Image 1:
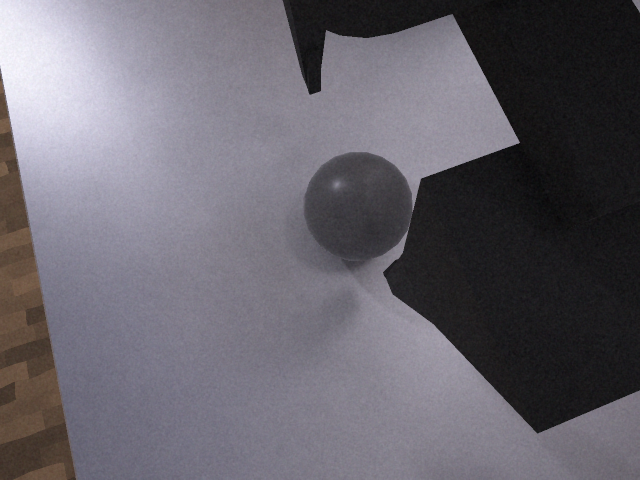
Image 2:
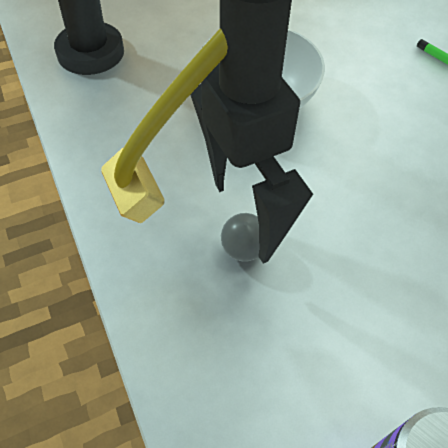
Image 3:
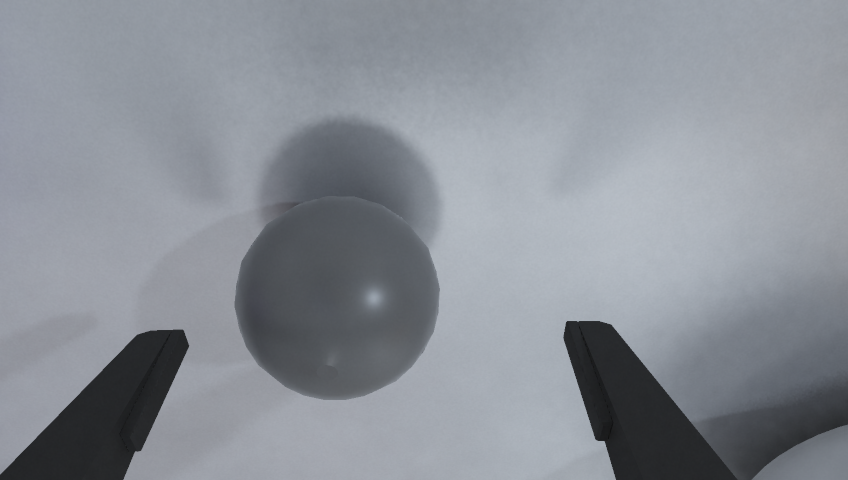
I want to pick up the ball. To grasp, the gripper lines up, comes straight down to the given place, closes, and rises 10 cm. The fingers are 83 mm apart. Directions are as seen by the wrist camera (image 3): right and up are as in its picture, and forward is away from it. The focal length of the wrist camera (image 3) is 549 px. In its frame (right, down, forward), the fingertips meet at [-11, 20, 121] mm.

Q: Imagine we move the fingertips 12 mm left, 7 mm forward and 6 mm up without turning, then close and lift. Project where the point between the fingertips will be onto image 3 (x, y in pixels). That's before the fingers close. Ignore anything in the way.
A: [328, 301]

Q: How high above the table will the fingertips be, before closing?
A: 28 mm

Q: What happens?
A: It's held firmly, and lifts cleanly.

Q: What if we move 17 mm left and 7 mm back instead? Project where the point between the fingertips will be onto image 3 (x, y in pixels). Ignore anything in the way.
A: [293, 337]

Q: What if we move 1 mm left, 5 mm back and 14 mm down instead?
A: [370, 404]

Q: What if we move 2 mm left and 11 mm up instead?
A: [368, 284]
